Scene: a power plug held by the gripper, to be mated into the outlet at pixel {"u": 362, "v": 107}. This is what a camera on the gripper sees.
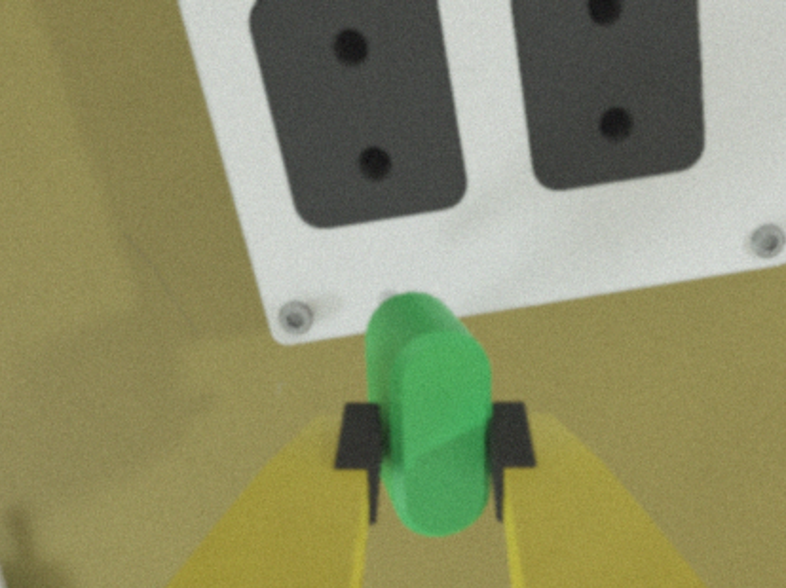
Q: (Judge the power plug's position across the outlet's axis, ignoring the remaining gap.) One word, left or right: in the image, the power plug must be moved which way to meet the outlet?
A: left
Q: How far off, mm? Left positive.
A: -12 mm
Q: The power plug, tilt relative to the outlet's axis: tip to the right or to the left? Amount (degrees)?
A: left, 12°
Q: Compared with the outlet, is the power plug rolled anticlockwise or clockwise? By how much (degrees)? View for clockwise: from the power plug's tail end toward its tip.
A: clockwise, 10°
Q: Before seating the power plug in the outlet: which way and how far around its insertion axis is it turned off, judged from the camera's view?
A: clockwise 10°
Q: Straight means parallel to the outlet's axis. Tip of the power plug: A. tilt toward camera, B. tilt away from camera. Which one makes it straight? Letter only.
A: A
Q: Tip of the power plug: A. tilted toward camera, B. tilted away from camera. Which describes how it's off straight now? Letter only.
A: B
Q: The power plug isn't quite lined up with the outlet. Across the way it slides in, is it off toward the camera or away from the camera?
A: away
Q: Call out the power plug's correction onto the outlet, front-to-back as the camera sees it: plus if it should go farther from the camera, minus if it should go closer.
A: -38 mm
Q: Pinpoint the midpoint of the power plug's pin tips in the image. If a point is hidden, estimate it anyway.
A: x=391, y=351
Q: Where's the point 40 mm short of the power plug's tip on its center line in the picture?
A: x=442, y=440
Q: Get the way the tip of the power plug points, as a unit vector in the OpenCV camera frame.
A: [-0.30, -0.42, 0.86]
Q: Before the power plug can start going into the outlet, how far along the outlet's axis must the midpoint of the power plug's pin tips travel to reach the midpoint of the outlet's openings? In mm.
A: Unclear from nearly end-on: probably 6 to 25 mm. A side view would settle it.
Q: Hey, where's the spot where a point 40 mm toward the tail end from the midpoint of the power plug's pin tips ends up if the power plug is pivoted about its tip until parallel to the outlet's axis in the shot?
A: x=381, y=455
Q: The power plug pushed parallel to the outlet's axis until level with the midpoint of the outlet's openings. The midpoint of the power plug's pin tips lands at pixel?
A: x=393, y=328
